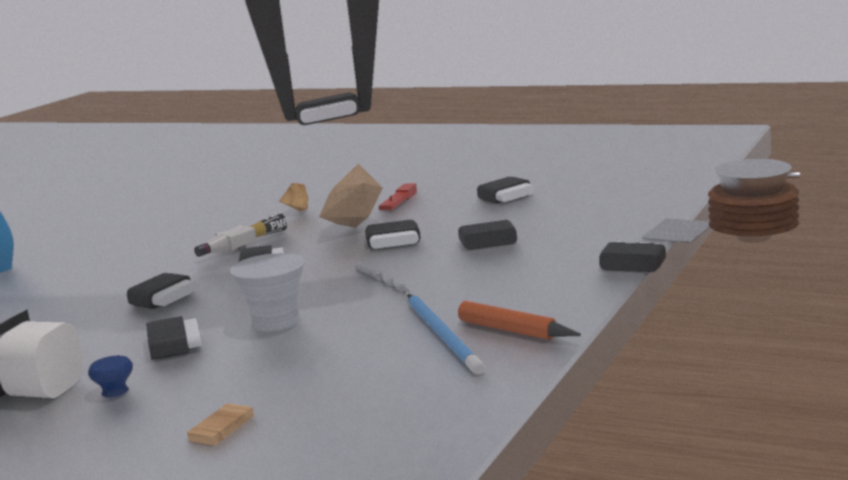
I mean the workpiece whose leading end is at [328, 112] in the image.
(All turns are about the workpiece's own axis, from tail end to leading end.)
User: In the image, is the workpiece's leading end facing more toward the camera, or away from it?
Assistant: toward

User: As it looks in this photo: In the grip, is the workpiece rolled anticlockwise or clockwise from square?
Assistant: anticlockwise
